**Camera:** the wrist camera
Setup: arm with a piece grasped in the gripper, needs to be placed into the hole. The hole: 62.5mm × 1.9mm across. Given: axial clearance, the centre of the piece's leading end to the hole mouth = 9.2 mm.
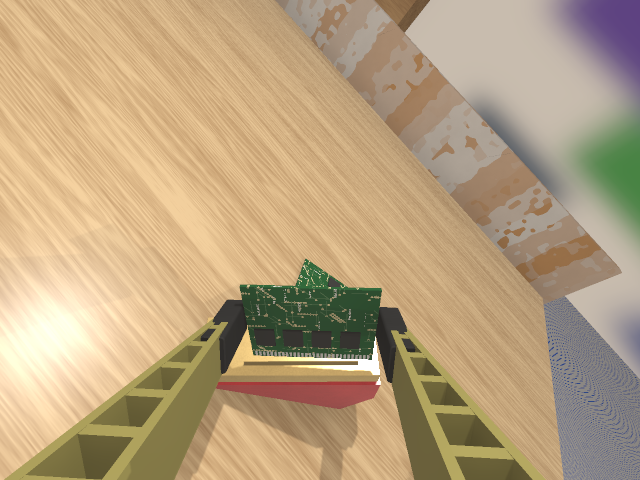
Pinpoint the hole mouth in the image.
[301, 363]
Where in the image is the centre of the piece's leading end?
[312, 356]
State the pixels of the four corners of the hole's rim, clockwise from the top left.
[245, 361], [356, 361], [356, 365], [244, 365]
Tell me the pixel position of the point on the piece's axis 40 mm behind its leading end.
[310, 302]
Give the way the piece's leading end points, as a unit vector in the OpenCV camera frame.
[0.01, 0.82, 0.57]
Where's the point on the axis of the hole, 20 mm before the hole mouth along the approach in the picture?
[299, 349]
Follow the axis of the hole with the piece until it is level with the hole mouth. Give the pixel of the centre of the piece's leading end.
[312, 362]
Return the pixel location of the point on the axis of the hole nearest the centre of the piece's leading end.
[300, 357]
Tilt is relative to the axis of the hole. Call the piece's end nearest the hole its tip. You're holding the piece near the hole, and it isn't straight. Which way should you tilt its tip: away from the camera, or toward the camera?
away
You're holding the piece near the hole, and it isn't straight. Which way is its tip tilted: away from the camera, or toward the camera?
toward
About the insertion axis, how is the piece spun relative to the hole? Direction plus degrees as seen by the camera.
CW 3°
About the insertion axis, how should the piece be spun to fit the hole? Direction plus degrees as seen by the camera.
CCW 3°
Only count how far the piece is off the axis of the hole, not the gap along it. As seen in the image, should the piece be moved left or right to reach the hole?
Left
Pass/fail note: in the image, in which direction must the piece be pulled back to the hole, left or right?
Left
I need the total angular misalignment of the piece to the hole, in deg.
15 deg
